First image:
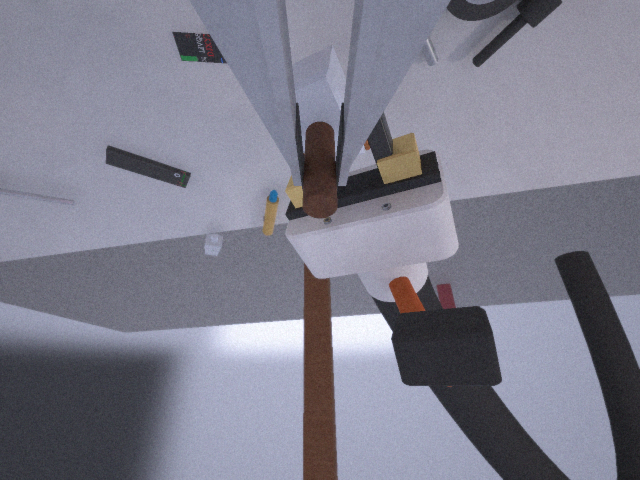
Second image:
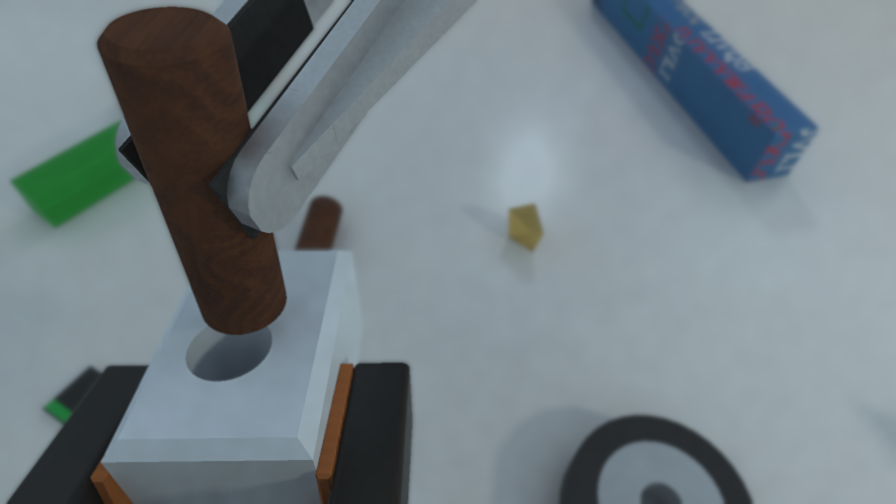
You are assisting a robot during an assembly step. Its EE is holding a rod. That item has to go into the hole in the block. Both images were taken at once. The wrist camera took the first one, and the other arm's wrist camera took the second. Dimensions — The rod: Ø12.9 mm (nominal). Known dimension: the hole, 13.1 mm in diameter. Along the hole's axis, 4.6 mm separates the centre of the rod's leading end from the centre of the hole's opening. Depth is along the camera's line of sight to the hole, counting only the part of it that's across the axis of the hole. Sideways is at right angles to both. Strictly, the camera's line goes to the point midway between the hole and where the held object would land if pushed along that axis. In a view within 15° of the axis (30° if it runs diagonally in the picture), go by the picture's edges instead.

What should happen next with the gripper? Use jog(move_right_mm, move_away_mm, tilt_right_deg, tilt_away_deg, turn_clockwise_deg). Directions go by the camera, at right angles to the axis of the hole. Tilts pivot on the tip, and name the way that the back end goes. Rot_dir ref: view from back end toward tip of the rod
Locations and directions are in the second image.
jog(-4.3, -2.7, -1, 5, 0)
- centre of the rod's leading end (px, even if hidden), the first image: [319, 132]
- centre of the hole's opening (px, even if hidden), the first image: [320, 136]
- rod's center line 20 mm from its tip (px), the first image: [319, 163]
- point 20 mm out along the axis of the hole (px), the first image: [316, 164]
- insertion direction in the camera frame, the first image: [0.09, -0.80, 0.59]
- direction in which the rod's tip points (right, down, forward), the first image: [0.00, -0.83, 0.56]
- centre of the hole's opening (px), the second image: [229, 347]
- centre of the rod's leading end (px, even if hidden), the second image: [246, 306]
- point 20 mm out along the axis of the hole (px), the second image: [191, 250]
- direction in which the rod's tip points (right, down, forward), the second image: [-0.06, 0.71, 0.70]
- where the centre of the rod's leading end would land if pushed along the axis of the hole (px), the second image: [252, 325]
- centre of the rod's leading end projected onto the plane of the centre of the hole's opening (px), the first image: [320, 126]
